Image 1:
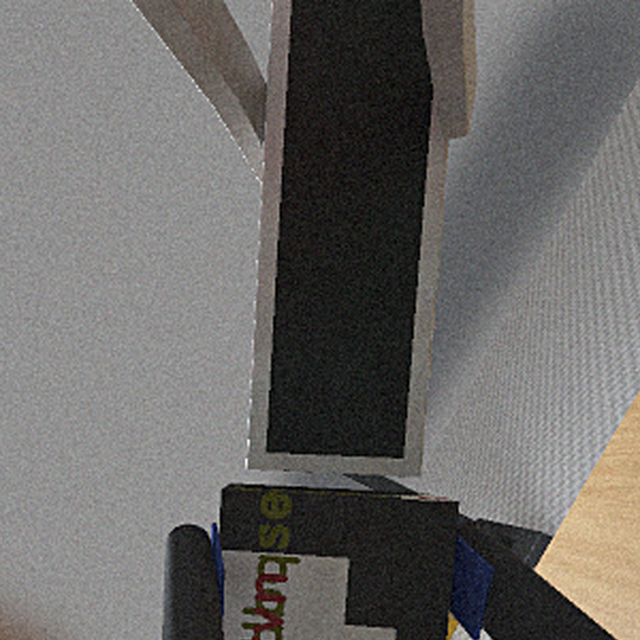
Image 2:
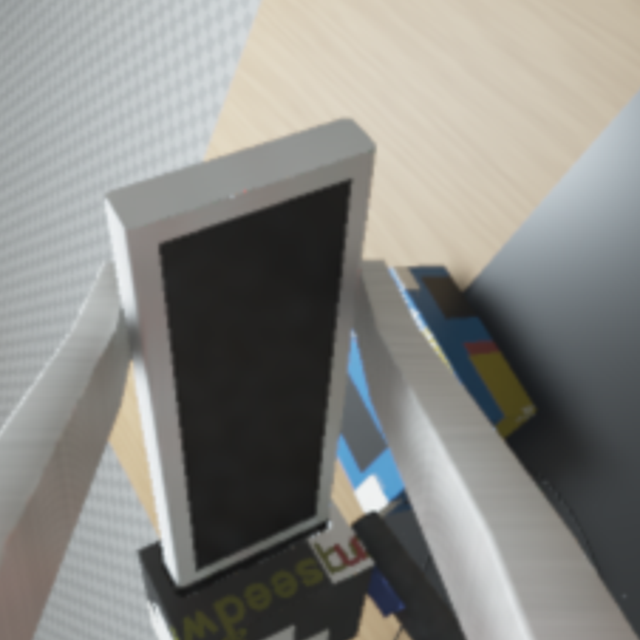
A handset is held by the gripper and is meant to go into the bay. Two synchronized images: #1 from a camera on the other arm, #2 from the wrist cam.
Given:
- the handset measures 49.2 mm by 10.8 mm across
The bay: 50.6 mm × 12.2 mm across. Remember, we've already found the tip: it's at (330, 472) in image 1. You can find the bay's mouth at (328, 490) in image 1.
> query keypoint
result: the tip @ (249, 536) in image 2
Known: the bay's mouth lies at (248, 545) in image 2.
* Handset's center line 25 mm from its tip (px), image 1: (336, 386)
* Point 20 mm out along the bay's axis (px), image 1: (333, 422)
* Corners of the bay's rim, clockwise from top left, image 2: (161, 563), (313, 495), (333, 526), (178, 599)
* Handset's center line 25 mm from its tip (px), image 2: (248, 492)
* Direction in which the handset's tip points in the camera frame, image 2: [0.00, 0.64, 0.77]
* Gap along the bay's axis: 5.2 mm
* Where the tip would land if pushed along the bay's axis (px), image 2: (249, 545)
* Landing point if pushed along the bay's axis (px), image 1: (329, 490)

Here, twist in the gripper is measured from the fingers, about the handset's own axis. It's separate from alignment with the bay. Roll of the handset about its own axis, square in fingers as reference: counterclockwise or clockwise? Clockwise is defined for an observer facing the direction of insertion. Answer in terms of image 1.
Counterclockwise
